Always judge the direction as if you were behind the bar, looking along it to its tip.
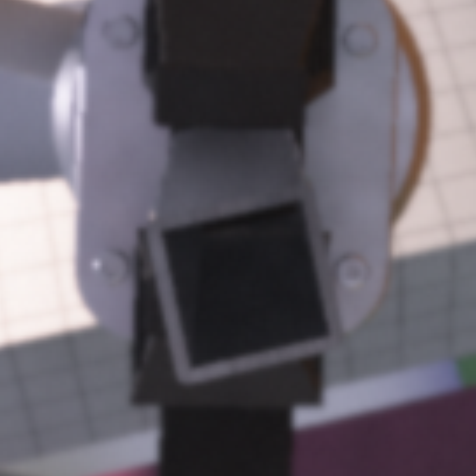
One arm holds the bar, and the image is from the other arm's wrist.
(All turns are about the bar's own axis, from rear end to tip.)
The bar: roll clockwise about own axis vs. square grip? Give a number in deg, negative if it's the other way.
+14

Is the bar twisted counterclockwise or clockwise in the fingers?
clockwise
